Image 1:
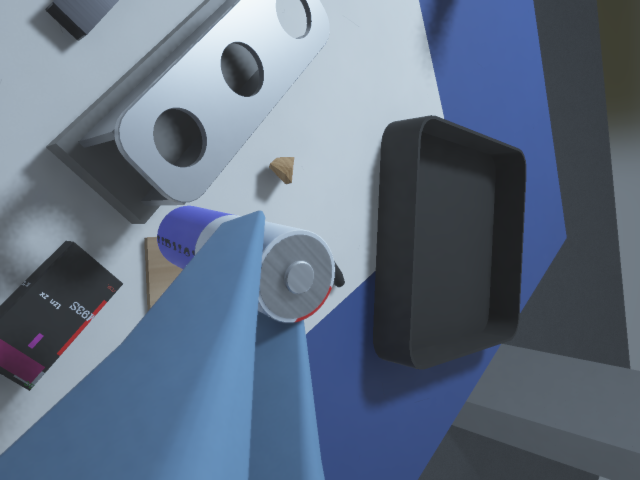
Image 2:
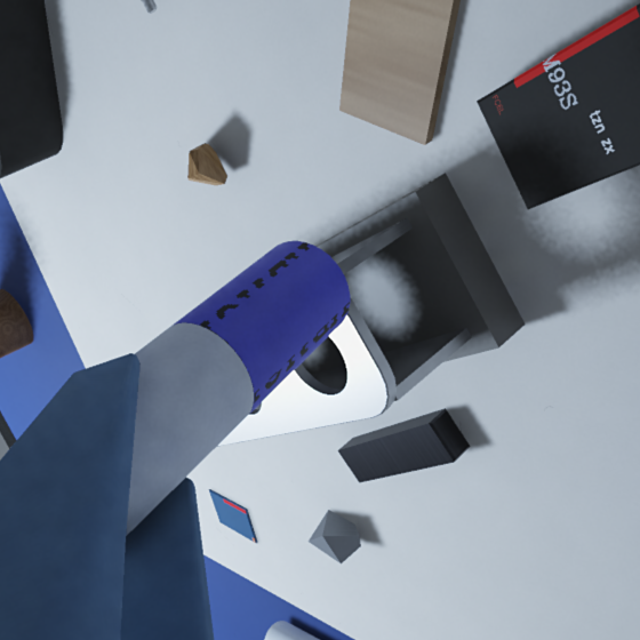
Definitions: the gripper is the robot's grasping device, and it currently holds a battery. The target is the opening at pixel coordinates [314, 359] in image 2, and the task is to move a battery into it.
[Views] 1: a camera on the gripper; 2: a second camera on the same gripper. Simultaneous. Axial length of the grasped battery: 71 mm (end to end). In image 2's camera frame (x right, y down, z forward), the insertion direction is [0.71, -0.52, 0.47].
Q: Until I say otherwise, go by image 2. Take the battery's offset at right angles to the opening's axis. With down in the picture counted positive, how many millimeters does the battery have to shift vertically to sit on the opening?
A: 14.6 mm

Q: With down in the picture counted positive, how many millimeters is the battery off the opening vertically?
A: -14.6 mm

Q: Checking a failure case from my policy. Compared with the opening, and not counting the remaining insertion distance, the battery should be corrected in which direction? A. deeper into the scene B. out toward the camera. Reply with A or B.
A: A

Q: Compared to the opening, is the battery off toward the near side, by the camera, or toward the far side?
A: Toward the near side, 33.2 mm.

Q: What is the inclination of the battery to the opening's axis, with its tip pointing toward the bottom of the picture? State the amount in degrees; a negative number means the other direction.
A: -6

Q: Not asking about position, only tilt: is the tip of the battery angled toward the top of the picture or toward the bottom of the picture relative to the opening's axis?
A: up

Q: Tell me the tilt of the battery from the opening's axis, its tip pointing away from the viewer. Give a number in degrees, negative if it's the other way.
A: 10
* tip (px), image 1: x=188, y=236
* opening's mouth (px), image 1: x=181, y=137
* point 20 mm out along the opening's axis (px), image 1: x=211, y=131
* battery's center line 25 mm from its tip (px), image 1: x=217, y=247
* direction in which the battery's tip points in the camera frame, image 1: [-0.58, -0.14, 0.80]
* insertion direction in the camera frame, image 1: [-0.72, -0.04, 0.70]
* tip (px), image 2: x=305, y=287
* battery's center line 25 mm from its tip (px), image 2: x=236, y=347
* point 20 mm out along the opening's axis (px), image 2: x=260, y=399
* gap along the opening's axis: 15.4 mm
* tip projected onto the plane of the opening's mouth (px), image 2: x=352, y=256
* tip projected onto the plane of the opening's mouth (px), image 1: x=166, y=234
